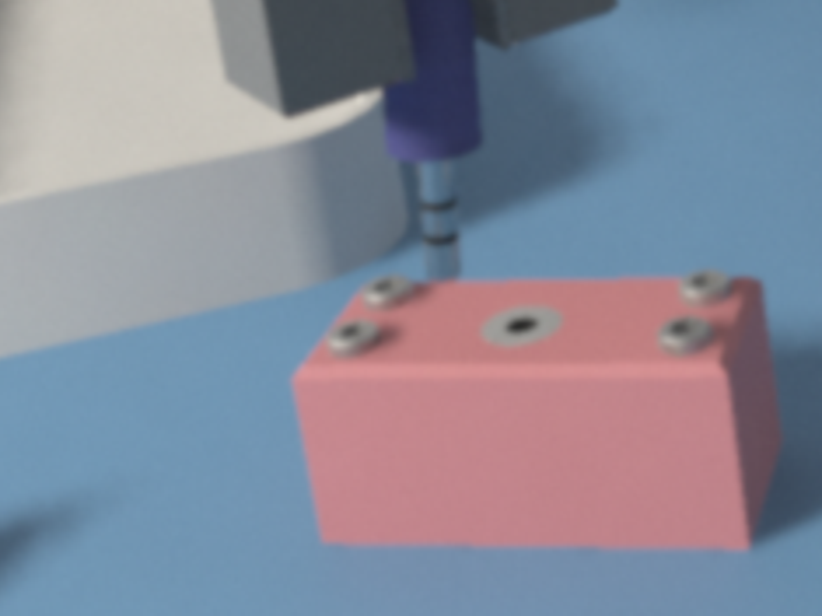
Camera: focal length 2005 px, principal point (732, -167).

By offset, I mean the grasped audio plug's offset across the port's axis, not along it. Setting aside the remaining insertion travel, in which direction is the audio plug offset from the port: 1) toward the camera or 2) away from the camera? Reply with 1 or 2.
1

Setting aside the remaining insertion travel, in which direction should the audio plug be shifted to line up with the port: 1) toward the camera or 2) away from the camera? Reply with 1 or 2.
2

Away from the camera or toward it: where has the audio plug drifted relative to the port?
Toward it

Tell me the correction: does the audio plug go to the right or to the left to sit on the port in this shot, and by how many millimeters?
To the right, 7.2 millimeters

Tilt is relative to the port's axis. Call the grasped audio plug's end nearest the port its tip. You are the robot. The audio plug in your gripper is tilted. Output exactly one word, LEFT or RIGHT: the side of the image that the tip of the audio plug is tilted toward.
LEFT

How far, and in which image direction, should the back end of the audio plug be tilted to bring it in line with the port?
5° to the left
